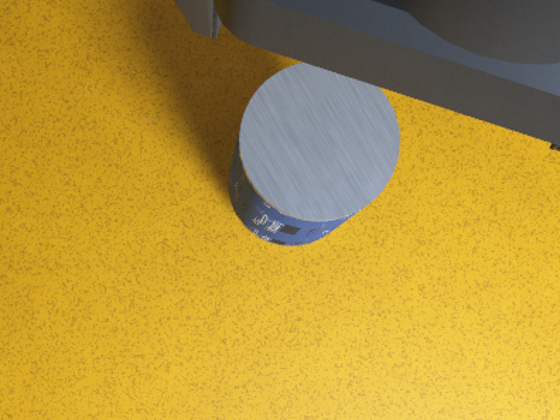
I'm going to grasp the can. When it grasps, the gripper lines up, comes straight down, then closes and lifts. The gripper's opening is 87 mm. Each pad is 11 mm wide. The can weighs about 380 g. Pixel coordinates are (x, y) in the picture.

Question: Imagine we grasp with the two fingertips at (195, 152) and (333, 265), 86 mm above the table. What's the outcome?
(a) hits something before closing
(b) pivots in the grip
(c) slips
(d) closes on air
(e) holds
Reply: c
